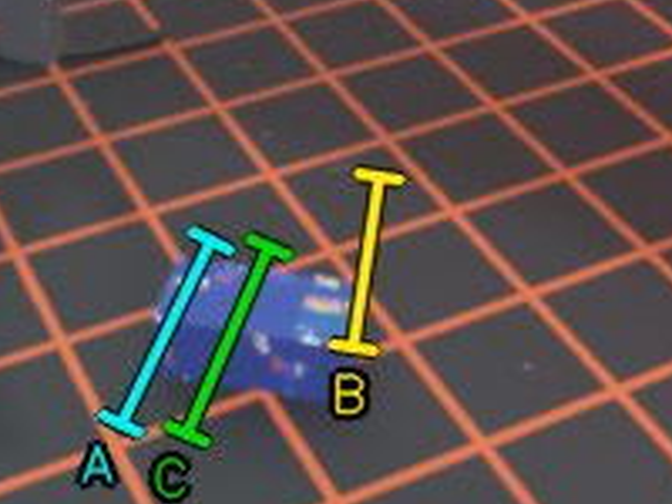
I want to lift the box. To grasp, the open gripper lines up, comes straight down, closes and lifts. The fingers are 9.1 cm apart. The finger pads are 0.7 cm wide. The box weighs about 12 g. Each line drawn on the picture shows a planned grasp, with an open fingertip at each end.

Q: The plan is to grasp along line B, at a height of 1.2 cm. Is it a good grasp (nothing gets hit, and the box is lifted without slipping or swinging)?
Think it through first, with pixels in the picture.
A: Open fingertips: [353, 347] and [379, 176]
Way in: a finger hits the box at [353, 330].
Answer: No
